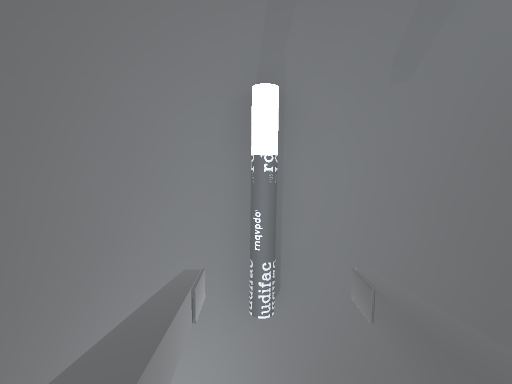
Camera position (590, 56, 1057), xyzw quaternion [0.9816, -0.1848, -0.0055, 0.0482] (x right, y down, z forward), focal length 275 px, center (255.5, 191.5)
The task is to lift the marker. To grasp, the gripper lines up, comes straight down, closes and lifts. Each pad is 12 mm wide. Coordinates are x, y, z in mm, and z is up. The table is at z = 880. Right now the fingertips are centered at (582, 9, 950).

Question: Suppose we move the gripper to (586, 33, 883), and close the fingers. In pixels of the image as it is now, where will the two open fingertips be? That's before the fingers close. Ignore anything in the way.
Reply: (215, 201) and (308, 201)

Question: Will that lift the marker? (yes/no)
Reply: yes
